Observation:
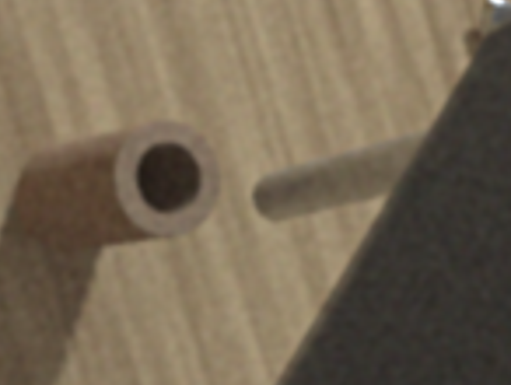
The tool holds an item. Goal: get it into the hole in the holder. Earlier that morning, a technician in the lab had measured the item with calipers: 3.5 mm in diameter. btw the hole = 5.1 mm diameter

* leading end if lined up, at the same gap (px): [181, 175]
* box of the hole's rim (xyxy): [135, 141, 201, 214]
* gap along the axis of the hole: 1.7 mm
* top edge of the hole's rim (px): [162, 141]
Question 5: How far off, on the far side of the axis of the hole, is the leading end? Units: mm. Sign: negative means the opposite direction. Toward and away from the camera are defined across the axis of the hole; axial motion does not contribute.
6.8
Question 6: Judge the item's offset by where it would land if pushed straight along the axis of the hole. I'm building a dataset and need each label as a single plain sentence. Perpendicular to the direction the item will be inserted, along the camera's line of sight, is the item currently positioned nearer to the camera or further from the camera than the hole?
It is positioned further from the camera.
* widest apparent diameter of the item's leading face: 50 px
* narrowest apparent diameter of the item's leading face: 43 px
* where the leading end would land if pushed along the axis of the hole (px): [259, 199]
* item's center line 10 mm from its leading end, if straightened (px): [351, 184]
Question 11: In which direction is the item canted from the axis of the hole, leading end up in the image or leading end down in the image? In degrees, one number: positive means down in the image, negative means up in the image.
3
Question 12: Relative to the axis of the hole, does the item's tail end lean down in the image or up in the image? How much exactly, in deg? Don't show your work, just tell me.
up, 3°
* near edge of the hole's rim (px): [135, 183]
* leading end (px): [271, 197]
